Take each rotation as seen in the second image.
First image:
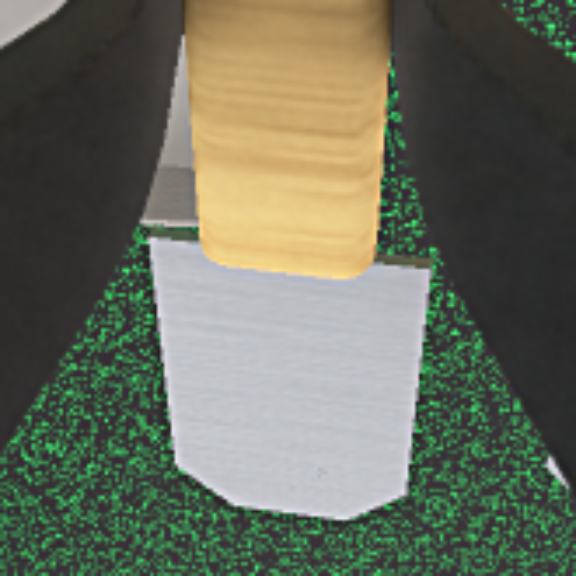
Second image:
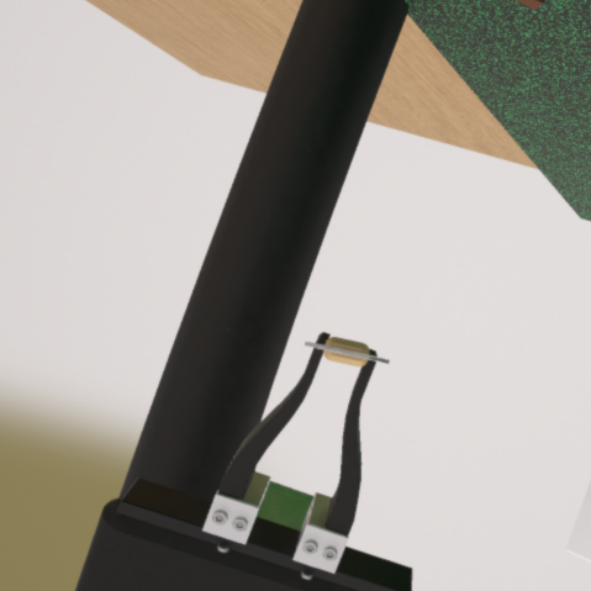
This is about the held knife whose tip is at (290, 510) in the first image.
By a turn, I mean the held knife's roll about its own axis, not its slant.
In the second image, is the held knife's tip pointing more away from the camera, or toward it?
Toward
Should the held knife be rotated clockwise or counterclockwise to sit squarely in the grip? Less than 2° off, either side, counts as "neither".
Clockwise
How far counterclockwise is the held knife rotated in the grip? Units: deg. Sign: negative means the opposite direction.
+8
